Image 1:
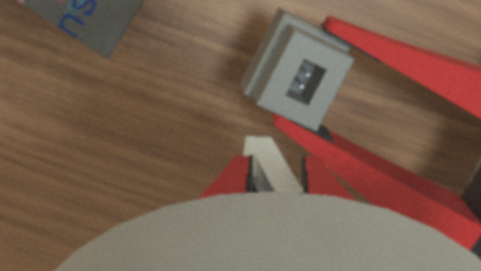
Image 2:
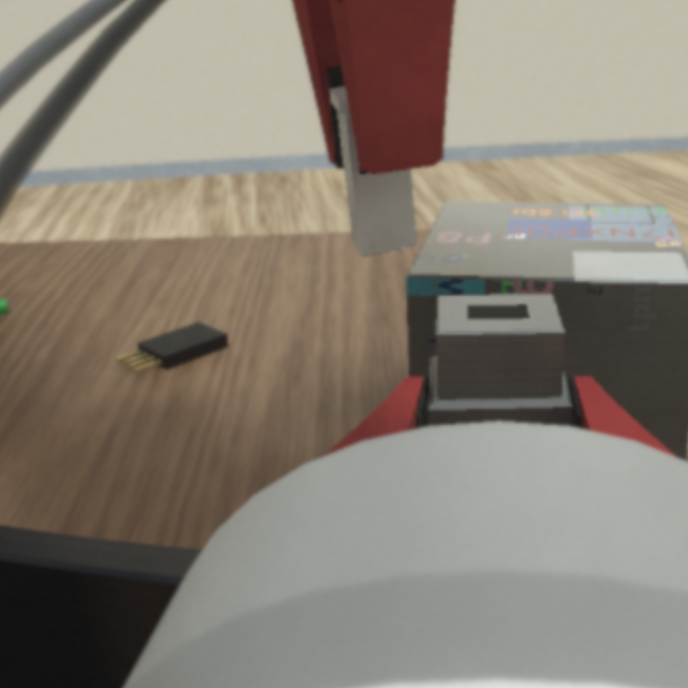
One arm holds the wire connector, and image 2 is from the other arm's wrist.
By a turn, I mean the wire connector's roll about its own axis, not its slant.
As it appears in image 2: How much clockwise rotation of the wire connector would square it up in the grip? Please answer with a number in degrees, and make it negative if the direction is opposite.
-8

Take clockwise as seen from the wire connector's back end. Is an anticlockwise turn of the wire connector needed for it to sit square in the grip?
Yes

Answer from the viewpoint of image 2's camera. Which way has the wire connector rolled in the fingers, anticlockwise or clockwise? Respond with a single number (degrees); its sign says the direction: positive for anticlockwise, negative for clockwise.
-8
